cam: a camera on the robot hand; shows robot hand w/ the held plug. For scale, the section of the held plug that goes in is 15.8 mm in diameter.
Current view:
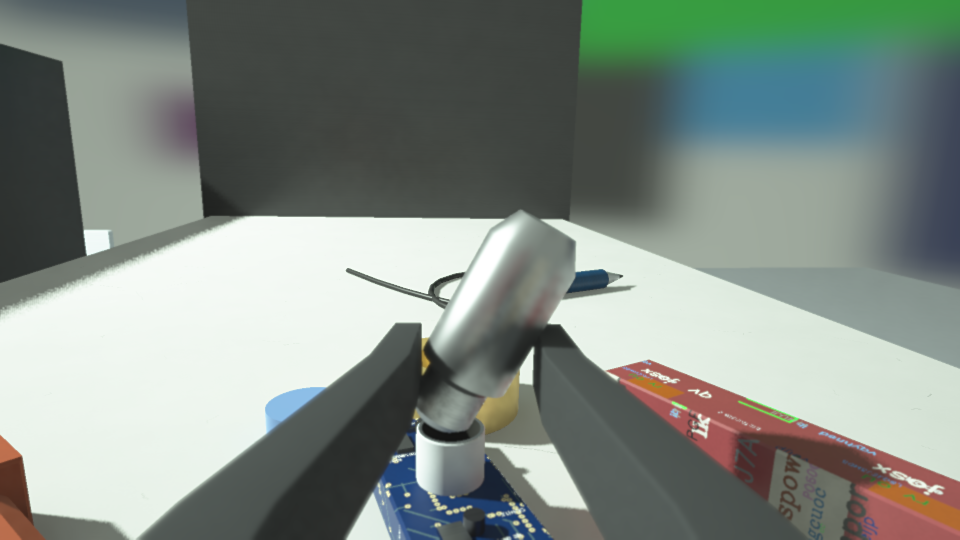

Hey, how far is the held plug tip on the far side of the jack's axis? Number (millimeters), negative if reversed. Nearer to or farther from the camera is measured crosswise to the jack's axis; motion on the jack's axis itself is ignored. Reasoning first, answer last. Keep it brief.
Lower end at (436, 417), jack at (451, 427)
Gap along the axis ≈ 12.2 mm
Pushed straight in, it lands at (436, 463)
Its miss has a component of 35.9 px to the near side
Scale that way ≈ 1.94 px/mm
Offset = 35.9 / 1.94 = 18.5 mm
=> -18.5
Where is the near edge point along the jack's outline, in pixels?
(451, 442)
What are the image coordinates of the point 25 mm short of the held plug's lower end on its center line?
(487, 329)
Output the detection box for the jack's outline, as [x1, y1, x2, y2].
[421, 413, 480, 442]
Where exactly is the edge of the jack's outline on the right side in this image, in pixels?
(480, 427)
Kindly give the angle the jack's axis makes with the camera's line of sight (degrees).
63
